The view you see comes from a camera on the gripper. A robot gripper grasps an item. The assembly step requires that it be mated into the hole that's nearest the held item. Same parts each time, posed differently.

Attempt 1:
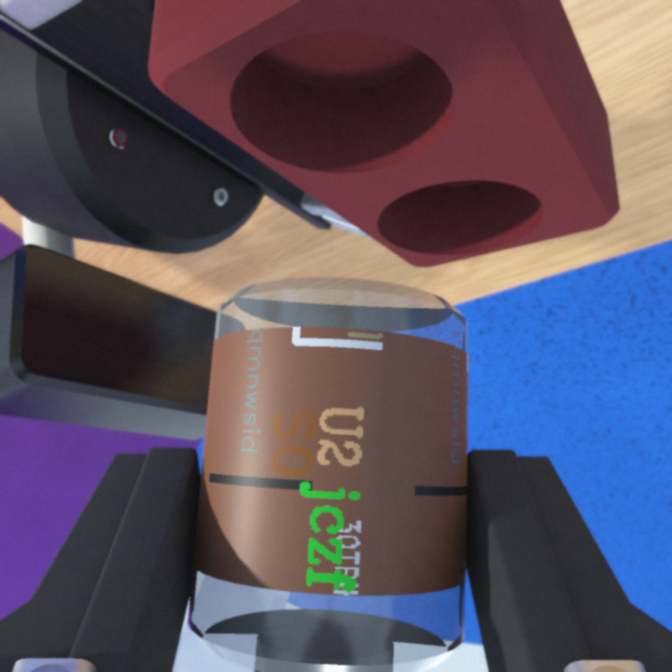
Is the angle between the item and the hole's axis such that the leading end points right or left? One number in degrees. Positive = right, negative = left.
+3

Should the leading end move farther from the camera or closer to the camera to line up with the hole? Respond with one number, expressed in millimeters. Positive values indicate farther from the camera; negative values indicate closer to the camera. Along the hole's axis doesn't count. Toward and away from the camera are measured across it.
+4

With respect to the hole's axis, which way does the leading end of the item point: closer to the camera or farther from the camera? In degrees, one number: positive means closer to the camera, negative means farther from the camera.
+4

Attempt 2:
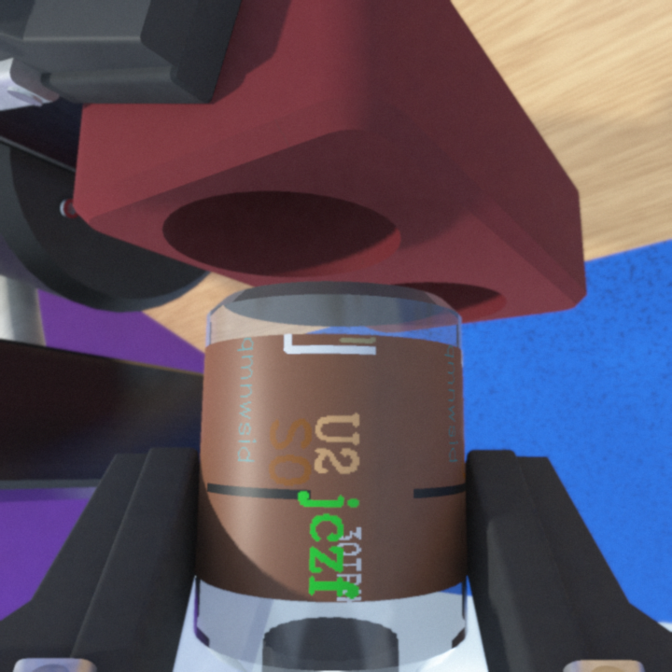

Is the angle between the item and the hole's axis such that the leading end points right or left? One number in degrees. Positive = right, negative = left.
0

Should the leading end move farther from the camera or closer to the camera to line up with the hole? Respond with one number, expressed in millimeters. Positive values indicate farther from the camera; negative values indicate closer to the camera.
+8

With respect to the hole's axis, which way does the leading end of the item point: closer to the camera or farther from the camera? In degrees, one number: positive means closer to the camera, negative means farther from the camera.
+3

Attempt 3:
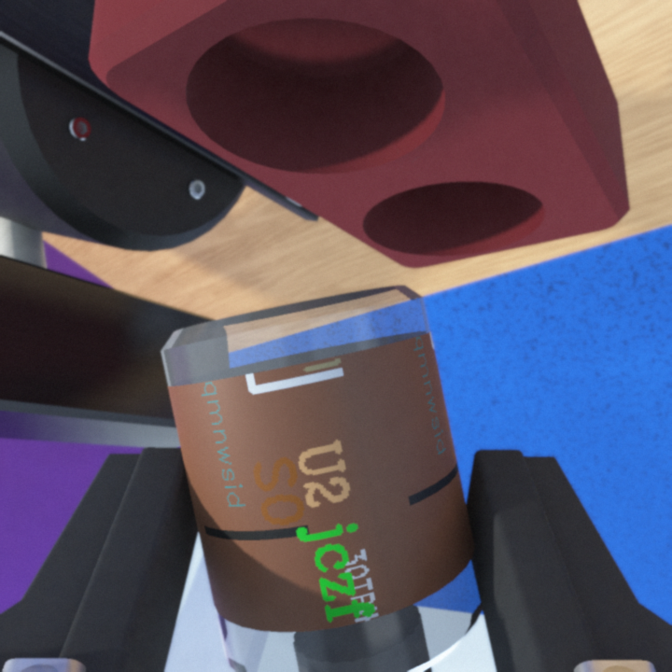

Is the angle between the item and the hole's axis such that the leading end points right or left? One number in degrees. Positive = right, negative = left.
-13

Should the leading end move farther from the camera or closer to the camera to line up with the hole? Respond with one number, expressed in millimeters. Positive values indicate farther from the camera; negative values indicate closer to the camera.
-1

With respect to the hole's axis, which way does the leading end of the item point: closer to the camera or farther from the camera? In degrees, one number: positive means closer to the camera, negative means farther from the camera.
+14

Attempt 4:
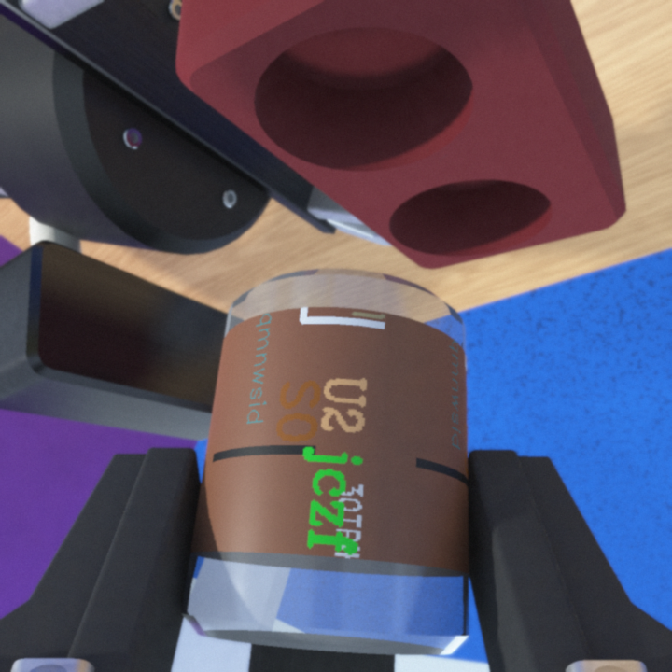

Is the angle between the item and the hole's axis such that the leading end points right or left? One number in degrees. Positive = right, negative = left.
+4

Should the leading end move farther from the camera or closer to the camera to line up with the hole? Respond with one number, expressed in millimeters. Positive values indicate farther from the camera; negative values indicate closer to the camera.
0

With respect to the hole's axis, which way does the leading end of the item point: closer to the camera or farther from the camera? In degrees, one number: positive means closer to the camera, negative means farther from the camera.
-6
